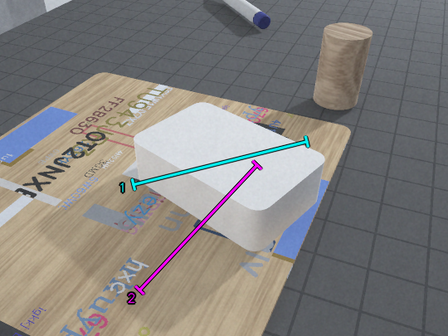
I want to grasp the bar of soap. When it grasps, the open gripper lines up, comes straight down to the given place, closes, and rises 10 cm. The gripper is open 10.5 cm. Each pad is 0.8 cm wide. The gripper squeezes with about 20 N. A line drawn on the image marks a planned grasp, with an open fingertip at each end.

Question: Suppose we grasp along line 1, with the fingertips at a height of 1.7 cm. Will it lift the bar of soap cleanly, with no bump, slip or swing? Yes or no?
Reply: Yes
